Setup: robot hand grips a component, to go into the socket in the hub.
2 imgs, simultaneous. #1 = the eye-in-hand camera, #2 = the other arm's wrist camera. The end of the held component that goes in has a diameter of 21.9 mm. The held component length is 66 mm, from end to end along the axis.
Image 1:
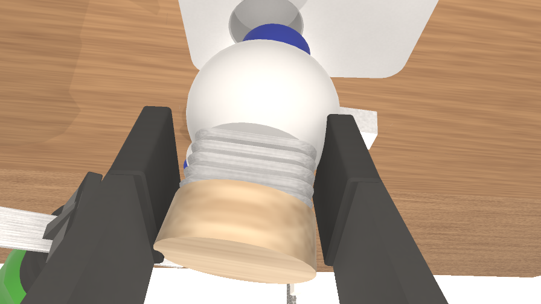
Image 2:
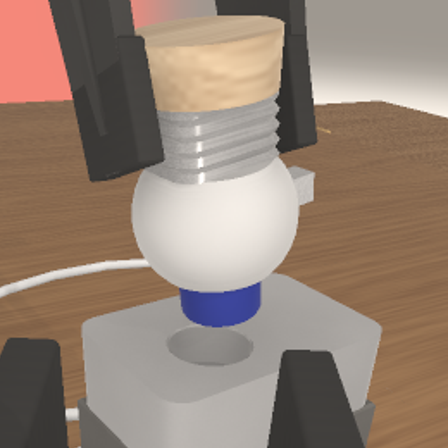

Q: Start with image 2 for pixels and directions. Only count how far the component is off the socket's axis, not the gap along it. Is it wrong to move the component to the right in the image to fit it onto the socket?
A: Yes
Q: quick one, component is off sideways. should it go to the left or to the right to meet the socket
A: to the left
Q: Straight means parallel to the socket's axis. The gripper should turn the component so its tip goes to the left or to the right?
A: So the tip goes to the left.
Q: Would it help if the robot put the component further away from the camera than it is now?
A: No
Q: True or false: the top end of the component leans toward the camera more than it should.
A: True
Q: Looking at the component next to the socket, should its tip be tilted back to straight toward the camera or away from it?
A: Its tip should be tilted back toward the camera.
